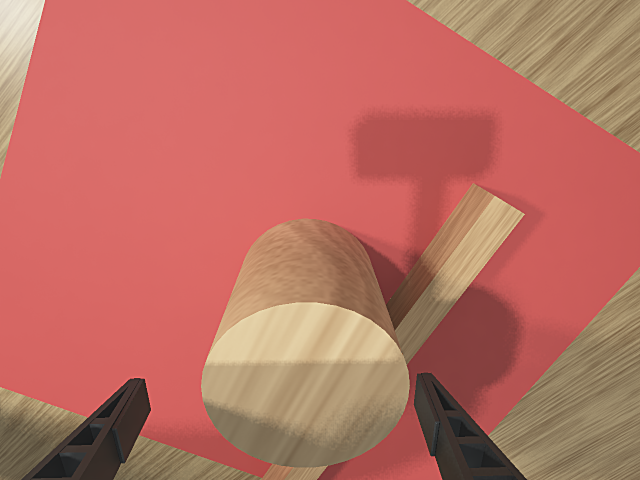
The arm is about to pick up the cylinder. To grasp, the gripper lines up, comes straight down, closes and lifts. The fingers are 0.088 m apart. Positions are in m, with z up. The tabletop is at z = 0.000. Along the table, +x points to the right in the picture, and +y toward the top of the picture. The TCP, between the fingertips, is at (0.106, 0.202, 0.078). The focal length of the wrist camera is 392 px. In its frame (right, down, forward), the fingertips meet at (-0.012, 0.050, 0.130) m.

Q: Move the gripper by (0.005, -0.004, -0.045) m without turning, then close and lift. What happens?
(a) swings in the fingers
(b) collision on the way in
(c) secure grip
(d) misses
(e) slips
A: c

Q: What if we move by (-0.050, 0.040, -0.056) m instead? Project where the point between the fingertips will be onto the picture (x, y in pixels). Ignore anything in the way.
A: (170, 224)

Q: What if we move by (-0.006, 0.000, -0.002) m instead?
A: (265, 388)

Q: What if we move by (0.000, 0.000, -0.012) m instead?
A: (284, 366)

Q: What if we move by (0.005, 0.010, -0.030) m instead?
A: (298, 315)

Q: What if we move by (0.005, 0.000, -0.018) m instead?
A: (300, 355)

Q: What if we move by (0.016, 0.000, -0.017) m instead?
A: (330, 358)

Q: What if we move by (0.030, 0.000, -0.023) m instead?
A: (363, 347)
